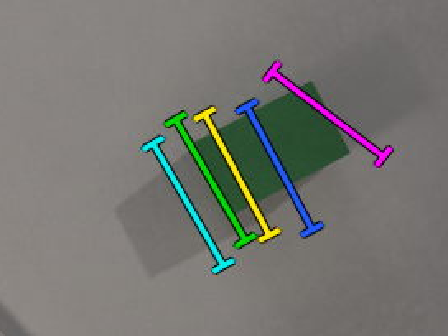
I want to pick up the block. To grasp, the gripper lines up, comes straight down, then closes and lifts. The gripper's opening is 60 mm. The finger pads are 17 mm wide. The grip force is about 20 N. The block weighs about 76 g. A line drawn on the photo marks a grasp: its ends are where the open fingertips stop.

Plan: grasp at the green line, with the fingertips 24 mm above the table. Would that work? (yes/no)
yes
